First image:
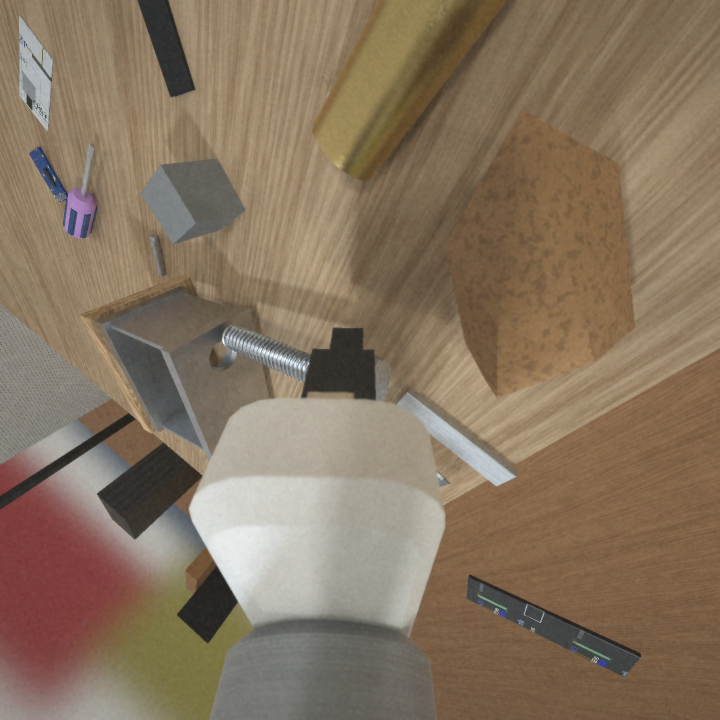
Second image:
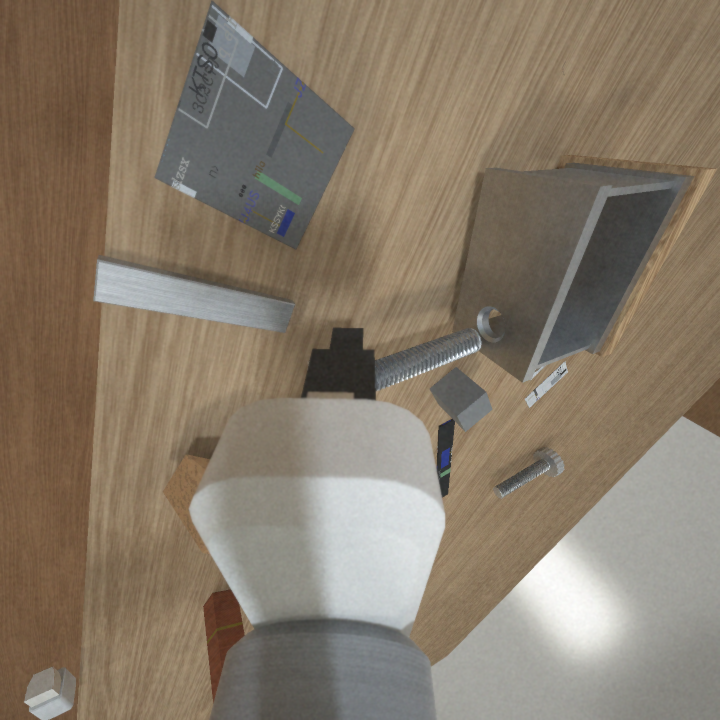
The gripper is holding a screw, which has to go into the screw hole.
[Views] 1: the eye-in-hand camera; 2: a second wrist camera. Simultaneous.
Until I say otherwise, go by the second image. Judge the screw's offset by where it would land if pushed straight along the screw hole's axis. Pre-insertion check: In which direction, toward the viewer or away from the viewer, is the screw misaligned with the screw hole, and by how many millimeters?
Away from the viewer, 12.8 mm

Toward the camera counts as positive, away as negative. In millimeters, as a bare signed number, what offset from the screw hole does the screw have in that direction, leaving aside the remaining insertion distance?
-12.8

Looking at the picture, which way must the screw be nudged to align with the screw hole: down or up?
Up

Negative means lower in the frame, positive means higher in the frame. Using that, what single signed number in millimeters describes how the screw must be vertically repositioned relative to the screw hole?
+5.4 mm

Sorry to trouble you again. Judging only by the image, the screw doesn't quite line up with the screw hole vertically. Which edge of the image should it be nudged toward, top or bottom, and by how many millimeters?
Top, 5.4 mm

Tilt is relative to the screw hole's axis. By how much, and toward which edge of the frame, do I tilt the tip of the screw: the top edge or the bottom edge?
2° toward the bottom edge

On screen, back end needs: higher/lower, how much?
Higher, 2°

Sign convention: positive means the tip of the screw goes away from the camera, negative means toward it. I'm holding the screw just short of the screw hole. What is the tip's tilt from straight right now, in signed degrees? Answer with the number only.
2

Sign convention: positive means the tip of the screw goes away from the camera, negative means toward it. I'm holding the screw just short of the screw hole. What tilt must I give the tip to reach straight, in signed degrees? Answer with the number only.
-2
